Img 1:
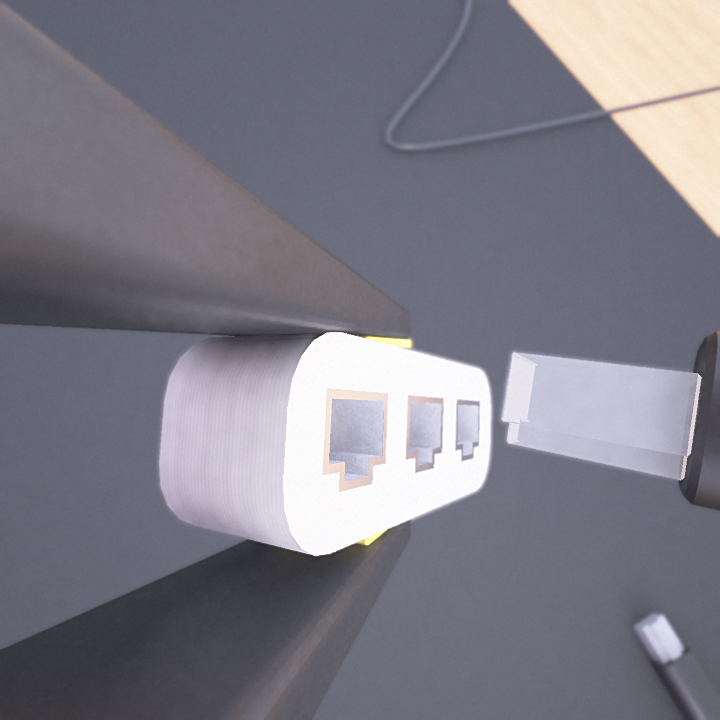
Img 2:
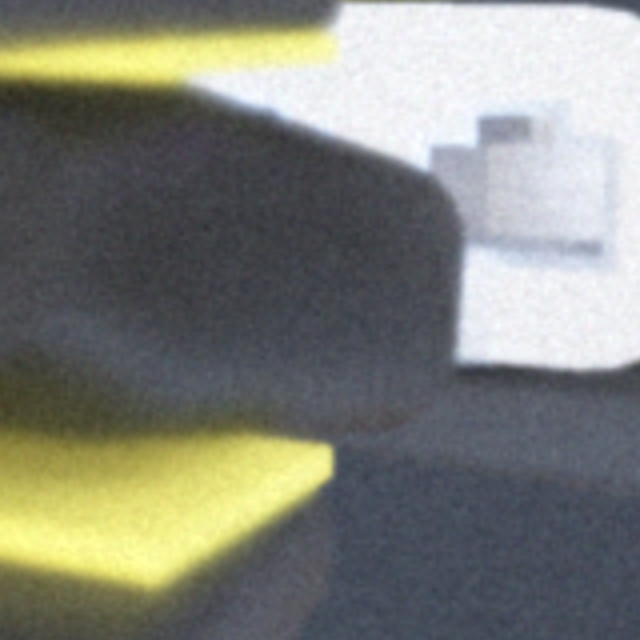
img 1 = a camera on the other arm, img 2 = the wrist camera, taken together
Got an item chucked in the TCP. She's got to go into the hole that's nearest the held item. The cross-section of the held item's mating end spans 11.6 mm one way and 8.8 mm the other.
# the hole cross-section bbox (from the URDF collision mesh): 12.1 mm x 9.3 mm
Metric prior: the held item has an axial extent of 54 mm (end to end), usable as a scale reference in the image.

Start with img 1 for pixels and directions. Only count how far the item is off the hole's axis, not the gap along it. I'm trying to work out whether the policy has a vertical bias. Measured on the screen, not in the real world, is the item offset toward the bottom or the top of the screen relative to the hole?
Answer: Top
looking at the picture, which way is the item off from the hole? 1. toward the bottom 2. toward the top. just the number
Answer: 2
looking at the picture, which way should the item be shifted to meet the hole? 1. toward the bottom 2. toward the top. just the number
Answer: 1
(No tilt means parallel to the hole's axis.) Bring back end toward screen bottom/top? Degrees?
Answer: Toward screen top, 8°
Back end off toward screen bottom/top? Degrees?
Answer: Toward screen bottom, 8°
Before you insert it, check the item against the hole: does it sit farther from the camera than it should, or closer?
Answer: Farther
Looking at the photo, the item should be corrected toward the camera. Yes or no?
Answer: Yes
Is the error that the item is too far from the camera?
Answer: Yes
